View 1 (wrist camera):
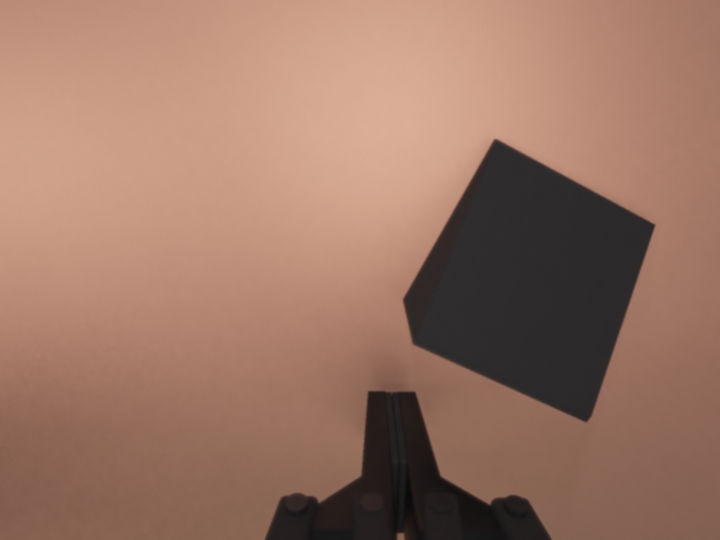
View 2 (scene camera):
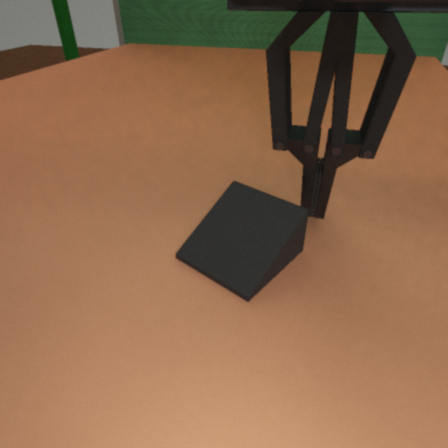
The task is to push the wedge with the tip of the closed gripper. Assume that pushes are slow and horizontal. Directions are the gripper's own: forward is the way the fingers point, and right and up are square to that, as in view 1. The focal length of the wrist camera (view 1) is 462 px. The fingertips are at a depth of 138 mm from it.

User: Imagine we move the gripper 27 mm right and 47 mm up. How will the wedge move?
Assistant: It slides, and turns clockwise by about 25° (seen from above).

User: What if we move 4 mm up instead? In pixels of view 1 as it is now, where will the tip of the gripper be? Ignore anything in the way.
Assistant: (390, 412)
